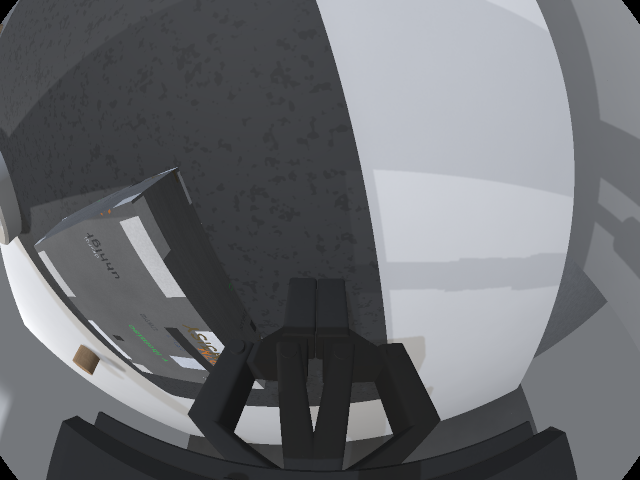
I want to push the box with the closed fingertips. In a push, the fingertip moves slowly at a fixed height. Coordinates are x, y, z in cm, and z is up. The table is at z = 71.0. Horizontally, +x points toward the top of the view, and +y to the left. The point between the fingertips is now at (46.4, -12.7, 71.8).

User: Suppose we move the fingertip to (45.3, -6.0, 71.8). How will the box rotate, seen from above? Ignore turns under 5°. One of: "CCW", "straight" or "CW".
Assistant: straight

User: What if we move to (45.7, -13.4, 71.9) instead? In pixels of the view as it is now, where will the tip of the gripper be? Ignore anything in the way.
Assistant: (333, 306)
